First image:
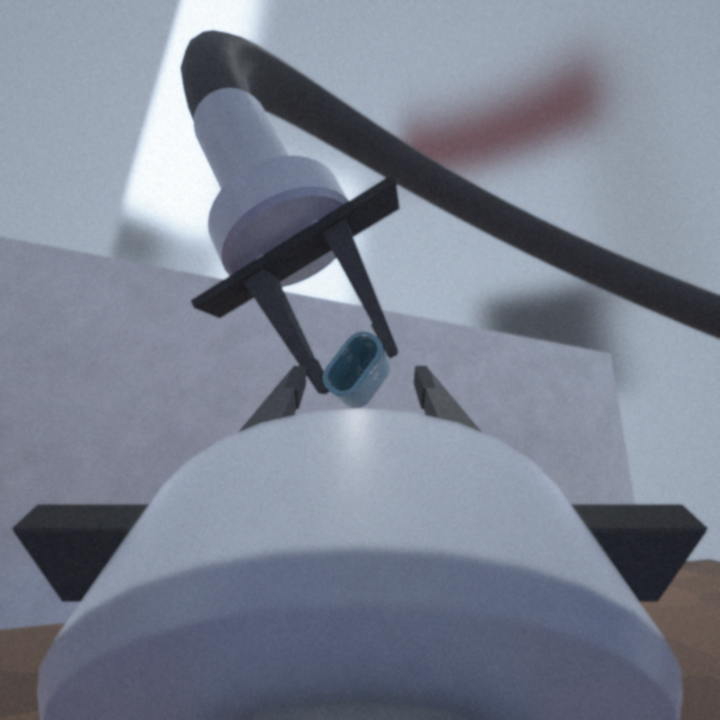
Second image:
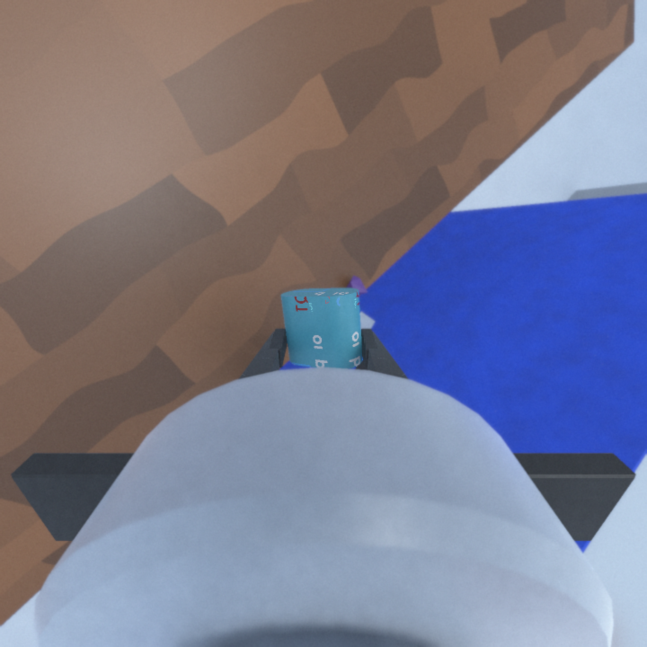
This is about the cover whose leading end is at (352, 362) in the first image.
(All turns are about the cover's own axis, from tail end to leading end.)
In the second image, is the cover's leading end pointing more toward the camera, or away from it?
away
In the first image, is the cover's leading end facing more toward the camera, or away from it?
toward
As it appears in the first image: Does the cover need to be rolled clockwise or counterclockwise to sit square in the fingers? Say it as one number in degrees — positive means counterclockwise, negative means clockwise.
-28.1
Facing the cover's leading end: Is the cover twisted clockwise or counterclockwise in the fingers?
counterclockwise
